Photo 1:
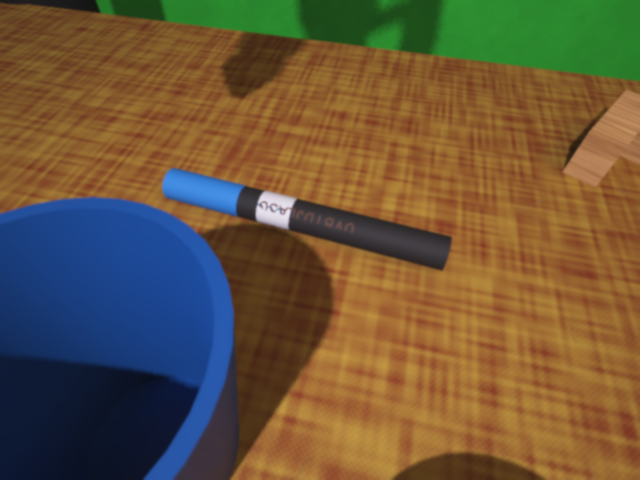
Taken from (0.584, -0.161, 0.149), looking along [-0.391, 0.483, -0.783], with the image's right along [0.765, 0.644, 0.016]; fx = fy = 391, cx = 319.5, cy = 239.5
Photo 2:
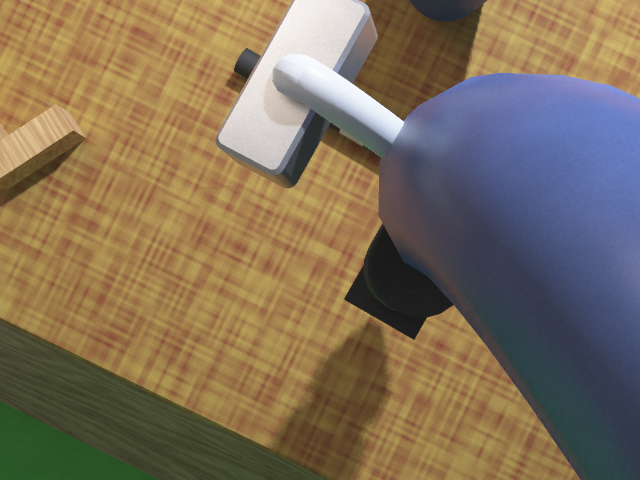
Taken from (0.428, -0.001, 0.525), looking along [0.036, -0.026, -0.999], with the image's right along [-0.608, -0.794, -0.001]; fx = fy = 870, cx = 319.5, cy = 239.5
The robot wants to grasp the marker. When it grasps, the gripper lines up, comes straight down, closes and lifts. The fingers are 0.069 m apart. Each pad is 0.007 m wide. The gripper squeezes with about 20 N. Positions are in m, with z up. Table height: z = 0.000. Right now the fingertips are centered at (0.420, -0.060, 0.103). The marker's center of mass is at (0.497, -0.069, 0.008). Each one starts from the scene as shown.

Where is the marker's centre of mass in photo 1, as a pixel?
(299, 216)

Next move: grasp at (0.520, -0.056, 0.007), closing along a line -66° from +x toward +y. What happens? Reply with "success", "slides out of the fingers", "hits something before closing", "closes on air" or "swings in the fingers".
success

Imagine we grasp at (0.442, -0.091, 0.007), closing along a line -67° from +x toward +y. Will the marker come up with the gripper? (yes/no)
yes

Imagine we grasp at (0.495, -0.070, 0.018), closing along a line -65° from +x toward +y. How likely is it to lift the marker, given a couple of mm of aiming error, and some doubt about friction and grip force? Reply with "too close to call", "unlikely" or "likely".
unlikely
